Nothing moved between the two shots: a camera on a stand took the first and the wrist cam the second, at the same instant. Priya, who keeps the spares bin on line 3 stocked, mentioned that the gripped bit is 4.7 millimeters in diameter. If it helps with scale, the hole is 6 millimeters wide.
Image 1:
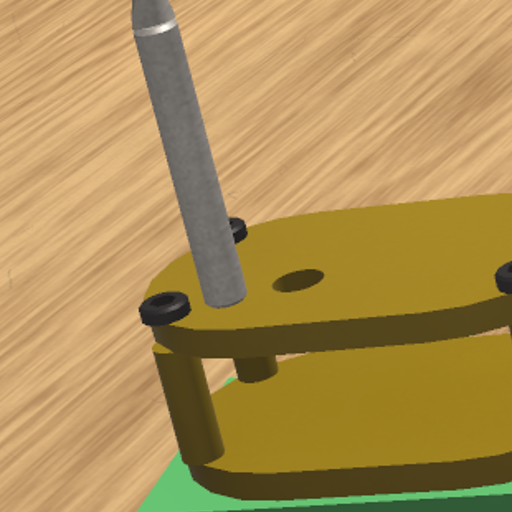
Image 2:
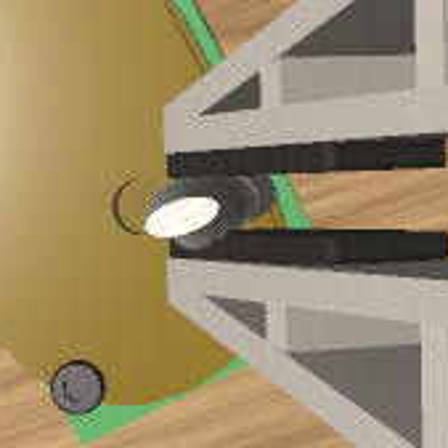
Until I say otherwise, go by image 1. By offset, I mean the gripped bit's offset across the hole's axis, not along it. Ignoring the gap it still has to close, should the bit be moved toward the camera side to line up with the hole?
No

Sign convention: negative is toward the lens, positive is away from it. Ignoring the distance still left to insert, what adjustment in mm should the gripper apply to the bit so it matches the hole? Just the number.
8

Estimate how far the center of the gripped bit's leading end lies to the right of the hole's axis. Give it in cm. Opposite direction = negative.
-0.8

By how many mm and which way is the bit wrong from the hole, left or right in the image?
8 mm left

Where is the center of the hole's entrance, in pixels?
[298, 280]

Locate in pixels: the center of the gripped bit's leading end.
[227, 300]

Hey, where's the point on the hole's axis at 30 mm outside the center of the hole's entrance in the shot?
[235, 24]

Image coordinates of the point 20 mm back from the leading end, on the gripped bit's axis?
[181, 128]

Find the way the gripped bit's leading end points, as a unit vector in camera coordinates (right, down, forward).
[0.24, 0.89, 0.38]

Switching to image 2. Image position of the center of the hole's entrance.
[141, 206]

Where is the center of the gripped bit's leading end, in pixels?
[252, 193]

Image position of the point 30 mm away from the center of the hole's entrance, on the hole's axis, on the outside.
[98, 213]

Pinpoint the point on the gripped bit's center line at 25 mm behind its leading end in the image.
[234, 199]

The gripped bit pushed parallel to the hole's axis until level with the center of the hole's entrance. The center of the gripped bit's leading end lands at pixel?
[254, 193]

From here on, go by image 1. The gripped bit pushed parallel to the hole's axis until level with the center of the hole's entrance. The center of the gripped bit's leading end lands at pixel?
[233, 325]
